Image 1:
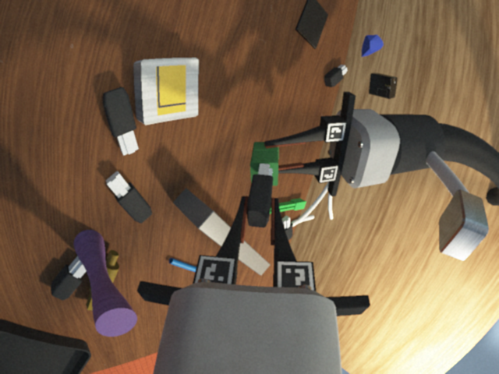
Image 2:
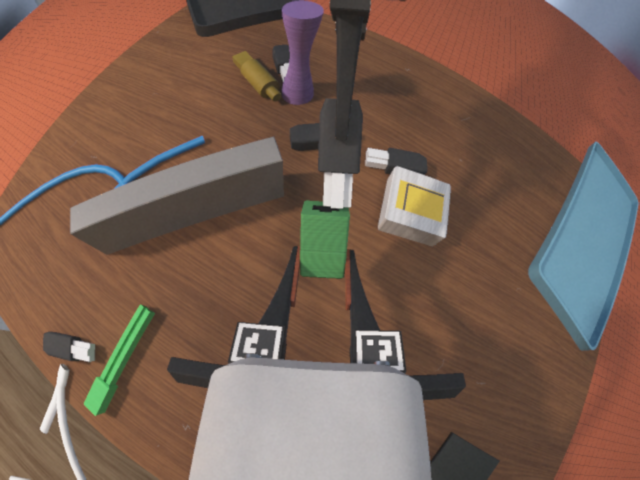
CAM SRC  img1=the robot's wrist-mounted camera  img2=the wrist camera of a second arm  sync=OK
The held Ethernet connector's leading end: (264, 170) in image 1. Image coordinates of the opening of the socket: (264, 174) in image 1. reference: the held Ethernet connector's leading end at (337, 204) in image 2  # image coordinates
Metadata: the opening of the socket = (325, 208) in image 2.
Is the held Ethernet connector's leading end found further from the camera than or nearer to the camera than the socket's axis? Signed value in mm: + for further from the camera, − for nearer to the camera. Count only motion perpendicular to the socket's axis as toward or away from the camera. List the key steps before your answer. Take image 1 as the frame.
Image 1: tip at (264, 170), socket at (264, 174)
Image 2: tip at (337, 204), socket at (325, 208)
Let g be the gap along the axis, d the offset away from image 1's camera, and s the offset to the right in image 1
s ≈ -0.1 mm
In image 1 it looks -2.7 mm out along the axis: 0.6 g + 0.8 d = -2.7
In image 2 it looks 1.7 mm out along the axis: 0.95 g + 0.03 d - 0.31 s = 1.7
Solving: g = 1.9 mm, d = -4.8 mm
Final answer: -4.8
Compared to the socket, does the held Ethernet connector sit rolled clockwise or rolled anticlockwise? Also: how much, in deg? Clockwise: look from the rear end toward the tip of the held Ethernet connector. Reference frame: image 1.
clockwise, 4 deg
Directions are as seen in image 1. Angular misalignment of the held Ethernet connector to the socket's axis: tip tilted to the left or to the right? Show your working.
Tip at (264, 170)
30 mm back along its center line: (260, 200)
If it were straight, that would be at (261, 200)
The difference has a component of 1.6 px to the left
At about 1.68 px/mm, that's 1.6 / 1.68 = 1.0 mm
Its rear end leans asin(1.0 / 30) = 2° that way, so its tip points to the right
Final answer: right
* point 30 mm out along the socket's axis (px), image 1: (261, 203)
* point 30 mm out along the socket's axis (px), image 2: (329, 139)
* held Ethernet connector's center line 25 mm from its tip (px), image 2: (340, 147)
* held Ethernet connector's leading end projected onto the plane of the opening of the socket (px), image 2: (337, 208)
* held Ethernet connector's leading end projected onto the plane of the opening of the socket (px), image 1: (264, 168)
